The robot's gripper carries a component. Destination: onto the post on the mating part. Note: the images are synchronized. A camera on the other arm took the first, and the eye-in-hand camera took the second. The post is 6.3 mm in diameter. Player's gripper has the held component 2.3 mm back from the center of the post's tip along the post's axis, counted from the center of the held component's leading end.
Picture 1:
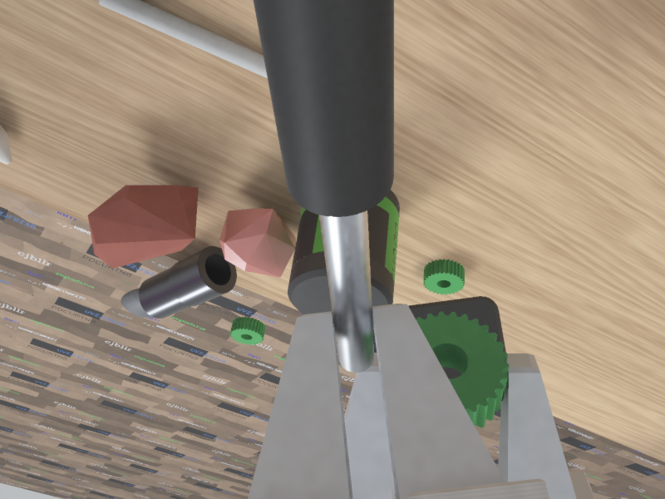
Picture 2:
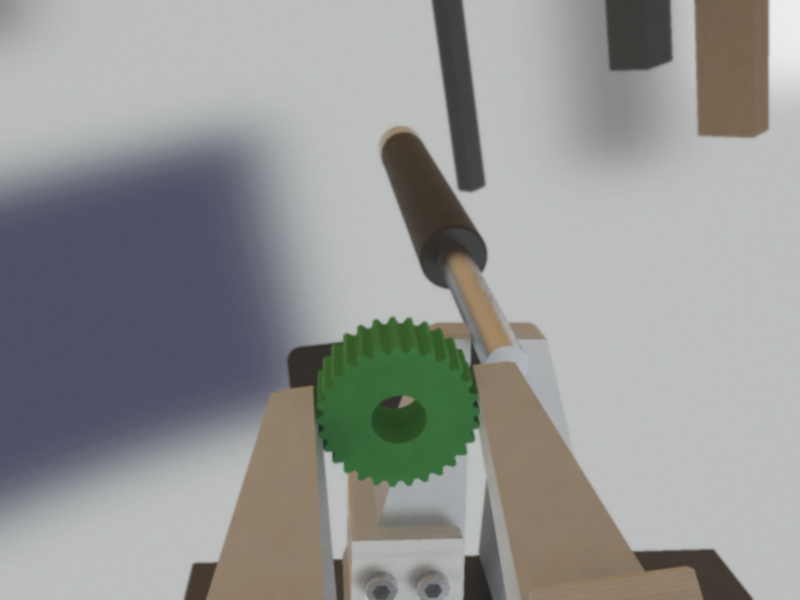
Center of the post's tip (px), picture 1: (356, 356)
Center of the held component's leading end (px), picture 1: (447, 360)
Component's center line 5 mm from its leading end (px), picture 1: (447, 374)
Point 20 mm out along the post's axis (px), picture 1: (360, 404)
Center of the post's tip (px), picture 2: (506, 366)
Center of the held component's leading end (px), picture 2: (394, 385)
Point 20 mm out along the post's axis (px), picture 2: (544, 443)
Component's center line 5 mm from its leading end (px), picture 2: (397, 405)
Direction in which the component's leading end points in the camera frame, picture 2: [-0.07, -0.42, 0.91]
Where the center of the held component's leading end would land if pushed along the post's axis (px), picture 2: (393, 377)
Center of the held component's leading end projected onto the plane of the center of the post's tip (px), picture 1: (448, 354)
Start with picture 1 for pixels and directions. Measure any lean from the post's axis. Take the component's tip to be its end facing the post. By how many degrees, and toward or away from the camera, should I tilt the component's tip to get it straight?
2 degrees, toward the camera.
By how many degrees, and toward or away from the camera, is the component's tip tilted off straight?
2 degrees, away from the camera.
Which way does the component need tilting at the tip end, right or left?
Right
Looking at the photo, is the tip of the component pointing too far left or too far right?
It's pointing too far left.
